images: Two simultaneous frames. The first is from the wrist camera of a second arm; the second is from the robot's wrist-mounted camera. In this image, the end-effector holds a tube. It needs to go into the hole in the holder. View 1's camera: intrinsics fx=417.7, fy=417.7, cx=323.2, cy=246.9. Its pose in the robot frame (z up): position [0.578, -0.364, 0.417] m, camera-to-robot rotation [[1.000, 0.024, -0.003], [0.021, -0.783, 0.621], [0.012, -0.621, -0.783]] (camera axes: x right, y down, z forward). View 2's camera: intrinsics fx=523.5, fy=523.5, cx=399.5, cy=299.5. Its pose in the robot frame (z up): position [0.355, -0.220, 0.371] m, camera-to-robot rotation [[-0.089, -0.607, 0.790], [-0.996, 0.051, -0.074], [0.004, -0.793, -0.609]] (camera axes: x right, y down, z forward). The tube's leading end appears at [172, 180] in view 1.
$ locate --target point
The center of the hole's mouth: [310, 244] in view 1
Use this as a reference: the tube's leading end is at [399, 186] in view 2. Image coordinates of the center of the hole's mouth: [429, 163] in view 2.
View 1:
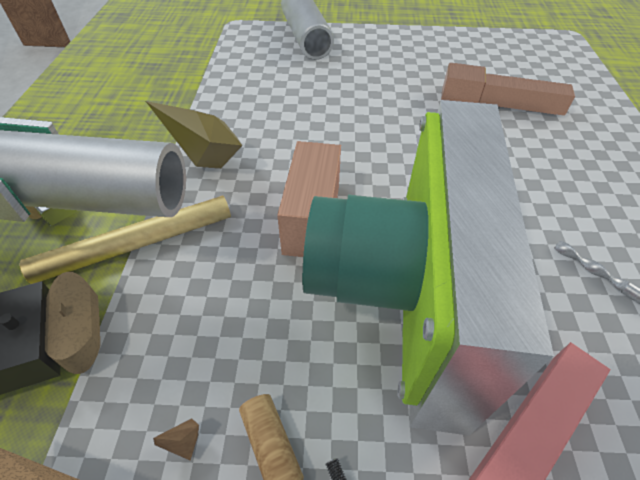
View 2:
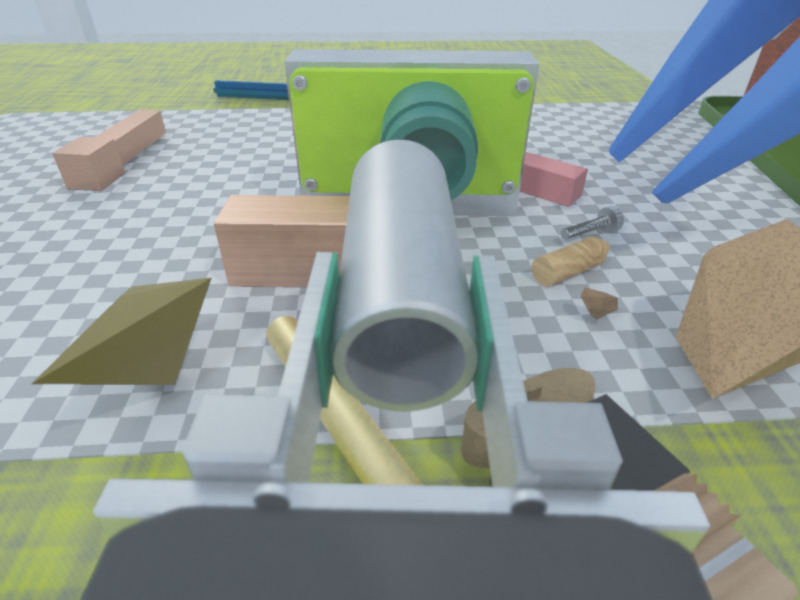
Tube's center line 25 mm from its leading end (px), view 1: [114, 176]
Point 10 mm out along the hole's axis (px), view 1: [286, 242]
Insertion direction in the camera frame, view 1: [0.99, 0.11, -0.07]
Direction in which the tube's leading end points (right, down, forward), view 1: [1.00, 0.08, -0.05]
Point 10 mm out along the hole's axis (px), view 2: [430, 173]
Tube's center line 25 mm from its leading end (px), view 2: [400, 223]
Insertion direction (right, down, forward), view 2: [0.02, -0.61, 0.79]
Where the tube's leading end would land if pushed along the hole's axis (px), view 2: [402, 123]
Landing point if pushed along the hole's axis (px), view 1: [313, 195]

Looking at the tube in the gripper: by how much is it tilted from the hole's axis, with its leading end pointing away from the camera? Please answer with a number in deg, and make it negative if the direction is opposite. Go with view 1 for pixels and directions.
1

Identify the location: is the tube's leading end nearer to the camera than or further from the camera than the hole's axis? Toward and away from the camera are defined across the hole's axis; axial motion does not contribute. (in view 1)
Nearer

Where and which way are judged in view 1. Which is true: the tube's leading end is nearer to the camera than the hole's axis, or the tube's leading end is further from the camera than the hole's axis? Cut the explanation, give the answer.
Nearer

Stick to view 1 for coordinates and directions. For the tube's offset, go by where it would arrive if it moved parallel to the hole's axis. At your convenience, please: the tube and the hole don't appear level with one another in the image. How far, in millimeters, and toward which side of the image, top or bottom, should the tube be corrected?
Toward the bottom, 20.7 mm

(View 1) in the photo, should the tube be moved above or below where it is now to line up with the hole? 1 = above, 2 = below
2

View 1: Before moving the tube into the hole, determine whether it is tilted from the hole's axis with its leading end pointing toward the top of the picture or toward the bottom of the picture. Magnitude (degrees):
1 degree up
